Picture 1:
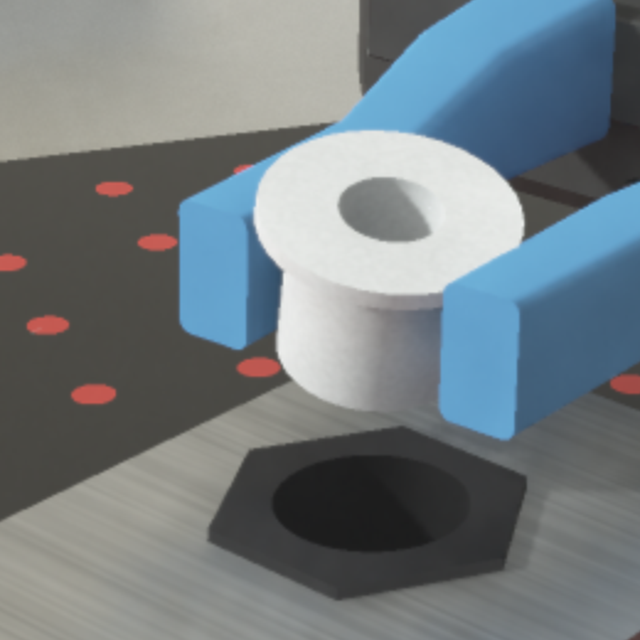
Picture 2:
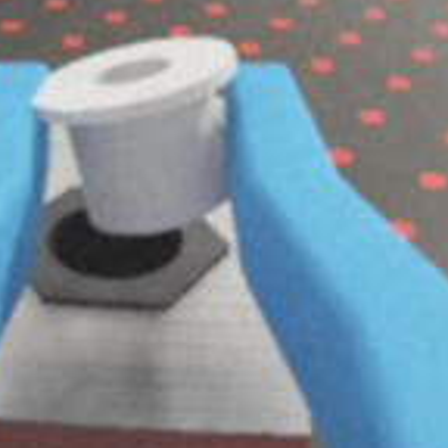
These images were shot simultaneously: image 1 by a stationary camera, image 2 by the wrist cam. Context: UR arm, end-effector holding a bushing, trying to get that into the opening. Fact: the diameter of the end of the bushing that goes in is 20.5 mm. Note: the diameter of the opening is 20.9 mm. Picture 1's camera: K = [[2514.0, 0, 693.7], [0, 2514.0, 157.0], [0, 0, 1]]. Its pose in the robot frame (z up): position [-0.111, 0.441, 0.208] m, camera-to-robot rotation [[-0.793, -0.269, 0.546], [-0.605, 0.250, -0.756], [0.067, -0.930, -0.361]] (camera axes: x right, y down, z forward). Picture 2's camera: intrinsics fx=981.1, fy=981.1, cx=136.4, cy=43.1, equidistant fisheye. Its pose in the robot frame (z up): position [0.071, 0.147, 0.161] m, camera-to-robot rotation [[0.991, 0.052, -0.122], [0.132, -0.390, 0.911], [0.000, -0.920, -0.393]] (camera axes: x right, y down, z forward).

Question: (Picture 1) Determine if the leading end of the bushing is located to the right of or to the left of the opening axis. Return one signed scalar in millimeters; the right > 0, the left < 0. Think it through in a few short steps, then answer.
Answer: Lower end at x=372, y=347, opening at x=371, y=501
Gap along the axis ≈ 12.7 mm
Pushed straight in, it lands at x=370, y=452
Its miss has a component of 2.9 px to the left
Scale that way ≈ 9.37 px/mm
Offset = 2.9 / 9.37 = 0.3 mm
=> -0.3

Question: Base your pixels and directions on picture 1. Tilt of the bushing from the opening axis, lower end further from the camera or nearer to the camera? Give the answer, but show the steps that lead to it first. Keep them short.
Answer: If it were straight, the bushing would be seen about 64° from end-on
It's seen about 50° from end-on
Its top leans 64 - 50 = 14° nearer to the camera, so its lower end points further from the camera
=> further

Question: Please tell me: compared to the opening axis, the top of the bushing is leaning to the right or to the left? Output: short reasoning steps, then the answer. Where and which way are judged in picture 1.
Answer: Lower end at x=372, y=347
10 mm back along its center line: x=382, y=275
If it were straight, that would be at x=374, y=262
The difference has a component of 8.1 px to the right
At about 9.51 px/mm, that's 8.1 / 9.51 = 0.9 mm
Its top leans asin(0.9 / 10) = 5° that way, so its lower end points to the left
=> right

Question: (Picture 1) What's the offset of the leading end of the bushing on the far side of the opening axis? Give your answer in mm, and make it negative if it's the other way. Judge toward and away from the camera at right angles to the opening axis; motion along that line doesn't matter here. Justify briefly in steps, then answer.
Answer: Picture 1: lower end at x=372, y=347, opening at x=371, y=501
Picture 2: lower end at x=161, y=199, opening at x=115, y=239
Let g be the gap along the axis, d the offset away from picture 1's camera, and s the offset to the right in picture 1
s ≈ -0.3 mm
In picture 1 it looks 16.5 mm out along the axis: 0.87 g + 0.49 d = 16.5
In picture 2 it looks 5.4 mm out along the axis: 0.82 g - 0.47 d - 0.32 s = 5.4
Solving: g = 12.8 mm, d = 11.0 mm
=> 11.0

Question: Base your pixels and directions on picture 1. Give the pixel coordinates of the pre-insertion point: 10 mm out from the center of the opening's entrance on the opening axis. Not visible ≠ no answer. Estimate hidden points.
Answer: x=373, y=417

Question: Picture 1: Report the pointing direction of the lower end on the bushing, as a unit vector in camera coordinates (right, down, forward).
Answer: [-0.18, 0.80, 0.57]

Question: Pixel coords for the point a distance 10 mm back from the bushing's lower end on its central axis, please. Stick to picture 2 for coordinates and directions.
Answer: x=145, y=133

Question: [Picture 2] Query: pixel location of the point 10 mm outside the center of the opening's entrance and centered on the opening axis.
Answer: x=114, y=183

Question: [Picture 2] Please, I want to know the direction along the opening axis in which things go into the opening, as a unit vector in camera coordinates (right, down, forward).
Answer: [0.00, 0.92, 0.39]

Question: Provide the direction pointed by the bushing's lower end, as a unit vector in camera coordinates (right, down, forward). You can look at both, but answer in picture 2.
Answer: [0.22, 0.95, 0.24]

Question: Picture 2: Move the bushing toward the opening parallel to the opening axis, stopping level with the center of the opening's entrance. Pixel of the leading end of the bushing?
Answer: x=160, y=273

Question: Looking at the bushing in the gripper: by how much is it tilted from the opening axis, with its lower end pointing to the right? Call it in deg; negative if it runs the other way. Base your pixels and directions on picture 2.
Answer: 13

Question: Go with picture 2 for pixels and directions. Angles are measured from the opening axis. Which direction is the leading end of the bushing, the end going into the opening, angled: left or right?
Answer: right

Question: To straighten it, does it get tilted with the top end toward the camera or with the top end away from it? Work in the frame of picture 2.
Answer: Top toward

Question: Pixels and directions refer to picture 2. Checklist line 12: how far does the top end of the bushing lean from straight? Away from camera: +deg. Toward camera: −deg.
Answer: 9°
